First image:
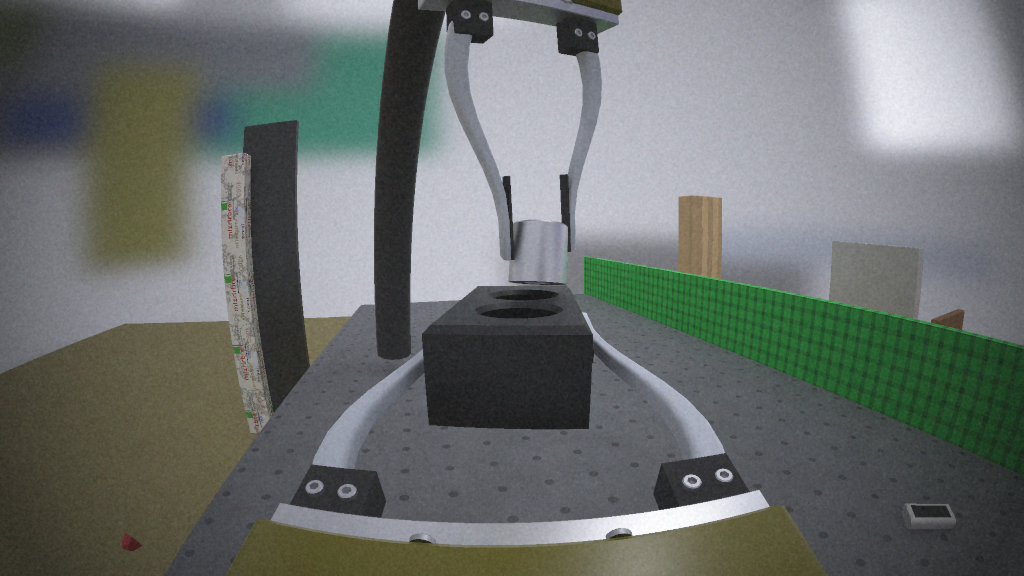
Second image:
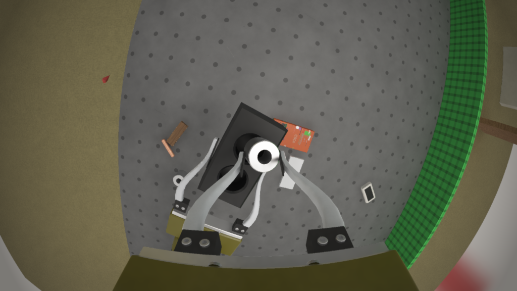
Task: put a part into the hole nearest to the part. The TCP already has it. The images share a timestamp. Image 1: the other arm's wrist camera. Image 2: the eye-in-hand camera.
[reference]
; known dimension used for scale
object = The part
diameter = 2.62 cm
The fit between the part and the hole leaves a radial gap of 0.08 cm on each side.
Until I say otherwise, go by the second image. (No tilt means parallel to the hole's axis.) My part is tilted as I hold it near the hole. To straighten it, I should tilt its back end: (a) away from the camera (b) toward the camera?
a

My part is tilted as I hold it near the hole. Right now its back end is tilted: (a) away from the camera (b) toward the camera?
b

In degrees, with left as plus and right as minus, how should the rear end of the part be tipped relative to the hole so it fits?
+9°

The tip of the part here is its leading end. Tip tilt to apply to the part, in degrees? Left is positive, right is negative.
-9°

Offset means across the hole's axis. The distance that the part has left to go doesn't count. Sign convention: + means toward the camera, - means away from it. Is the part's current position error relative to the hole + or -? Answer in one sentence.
The error is -.

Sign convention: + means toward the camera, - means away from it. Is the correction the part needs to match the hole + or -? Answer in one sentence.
The correction is +.
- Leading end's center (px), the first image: (537, 283)
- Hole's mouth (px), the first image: (523, 294)
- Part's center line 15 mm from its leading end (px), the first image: (538, 250)
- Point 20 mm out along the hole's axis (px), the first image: (522, 249)
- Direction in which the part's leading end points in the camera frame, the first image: [-0.05, 1.00, -0.04]
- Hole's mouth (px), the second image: (250, 149)
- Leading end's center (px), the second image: (257, 151)
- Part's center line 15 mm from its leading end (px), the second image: (261, 154)
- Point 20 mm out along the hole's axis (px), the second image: (251, 156)
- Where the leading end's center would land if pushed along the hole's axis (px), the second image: (257, 149)
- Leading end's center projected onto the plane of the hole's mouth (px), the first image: (537, 293)

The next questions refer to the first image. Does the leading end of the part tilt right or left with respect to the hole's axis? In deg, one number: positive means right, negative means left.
-3

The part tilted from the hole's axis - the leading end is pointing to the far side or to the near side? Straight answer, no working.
Near side
